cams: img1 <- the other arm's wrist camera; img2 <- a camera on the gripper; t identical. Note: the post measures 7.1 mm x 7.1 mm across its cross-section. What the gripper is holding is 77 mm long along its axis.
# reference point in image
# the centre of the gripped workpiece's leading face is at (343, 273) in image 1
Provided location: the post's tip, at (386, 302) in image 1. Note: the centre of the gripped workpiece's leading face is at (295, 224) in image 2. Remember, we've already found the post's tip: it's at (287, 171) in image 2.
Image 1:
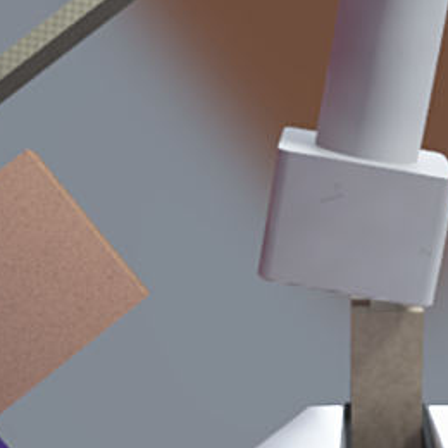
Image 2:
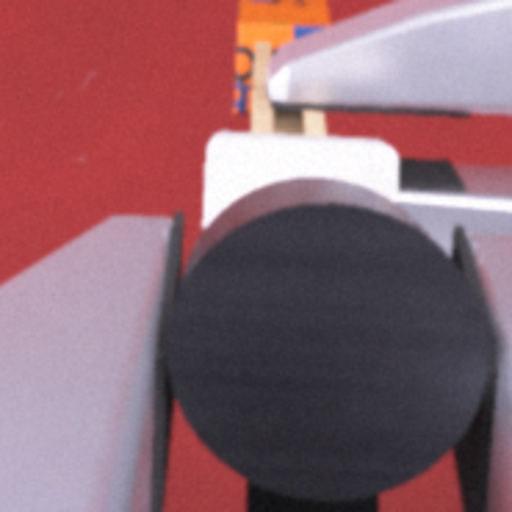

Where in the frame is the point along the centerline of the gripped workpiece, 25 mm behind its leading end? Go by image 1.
(389, 22)
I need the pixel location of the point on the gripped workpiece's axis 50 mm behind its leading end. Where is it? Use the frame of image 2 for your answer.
(312, 290)
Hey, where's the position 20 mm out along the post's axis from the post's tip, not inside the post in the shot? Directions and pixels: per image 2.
(290, 226)
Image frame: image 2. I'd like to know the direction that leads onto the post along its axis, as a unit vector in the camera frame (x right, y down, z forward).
[0.03, -0.12, 0.99]
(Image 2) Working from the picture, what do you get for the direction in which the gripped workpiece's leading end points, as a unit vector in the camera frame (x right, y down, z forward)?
[0.03, 0.05, 1.00]
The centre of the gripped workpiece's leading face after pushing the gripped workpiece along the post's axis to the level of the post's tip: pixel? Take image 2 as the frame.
(295, 215)
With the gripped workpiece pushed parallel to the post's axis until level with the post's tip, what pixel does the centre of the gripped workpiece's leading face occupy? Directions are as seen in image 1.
(343, 305)
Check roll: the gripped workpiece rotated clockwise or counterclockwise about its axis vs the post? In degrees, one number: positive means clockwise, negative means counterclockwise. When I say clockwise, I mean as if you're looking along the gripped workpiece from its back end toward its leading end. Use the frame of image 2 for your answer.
0
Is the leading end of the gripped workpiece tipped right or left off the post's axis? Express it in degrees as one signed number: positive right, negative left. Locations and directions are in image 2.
0
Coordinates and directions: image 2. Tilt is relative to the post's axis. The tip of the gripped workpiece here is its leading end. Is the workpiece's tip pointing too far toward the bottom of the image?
Yes
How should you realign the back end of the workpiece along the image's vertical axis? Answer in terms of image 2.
Tilt it down
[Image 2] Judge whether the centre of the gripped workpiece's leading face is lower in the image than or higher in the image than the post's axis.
lower
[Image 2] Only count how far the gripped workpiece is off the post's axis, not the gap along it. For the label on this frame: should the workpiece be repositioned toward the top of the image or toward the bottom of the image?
Top
